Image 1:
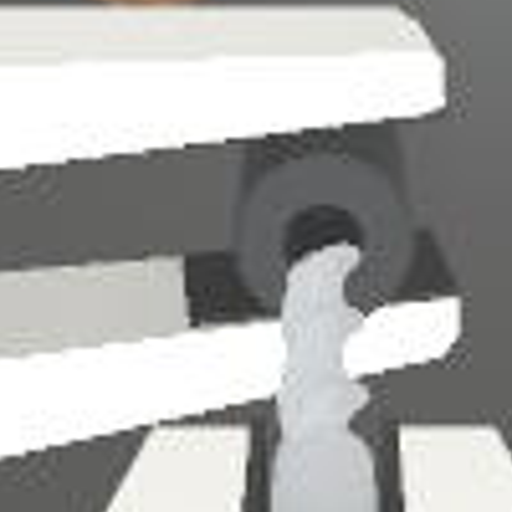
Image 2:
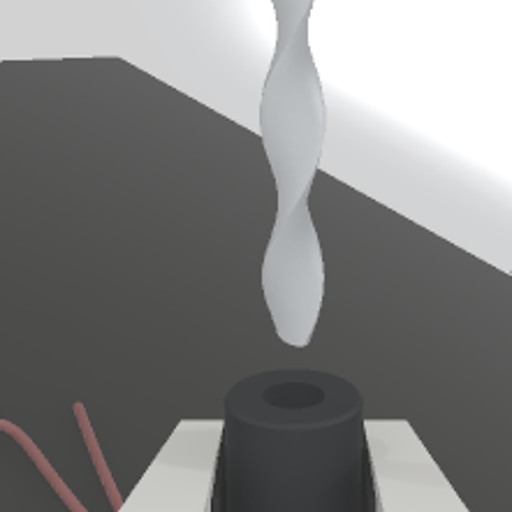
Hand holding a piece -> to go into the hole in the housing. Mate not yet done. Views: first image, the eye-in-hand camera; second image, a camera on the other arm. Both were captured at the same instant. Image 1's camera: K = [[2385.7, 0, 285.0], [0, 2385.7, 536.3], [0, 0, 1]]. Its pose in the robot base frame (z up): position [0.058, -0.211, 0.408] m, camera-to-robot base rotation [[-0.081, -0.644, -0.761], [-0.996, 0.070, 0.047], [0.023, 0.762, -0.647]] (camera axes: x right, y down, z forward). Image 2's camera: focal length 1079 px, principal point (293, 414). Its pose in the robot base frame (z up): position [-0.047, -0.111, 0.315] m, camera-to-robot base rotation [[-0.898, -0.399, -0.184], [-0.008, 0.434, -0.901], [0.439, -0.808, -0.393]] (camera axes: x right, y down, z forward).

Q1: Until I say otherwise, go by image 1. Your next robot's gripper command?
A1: It's lined up and straight, so push it straight in.
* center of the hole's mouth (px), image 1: (323, 243)
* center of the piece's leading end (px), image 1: (323, 267)
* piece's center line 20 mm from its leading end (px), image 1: (323, 358)
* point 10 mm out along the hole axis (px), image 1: (323, 283)
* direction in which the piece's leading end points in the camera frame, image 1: [0.01, -0.40, 0.92]
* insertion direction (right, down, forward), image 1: [0.01, -0.40, 0.92]
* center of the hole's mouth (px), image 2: (293, 395)
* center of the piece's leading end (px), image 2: (292, 335)
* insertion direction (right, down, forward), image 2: [0.00, 0.90, 0.43]
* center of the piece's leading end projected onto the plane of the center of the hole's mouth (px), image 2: (292, 395)
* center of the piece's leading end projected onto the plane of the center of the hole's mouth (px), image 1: (323, 242)
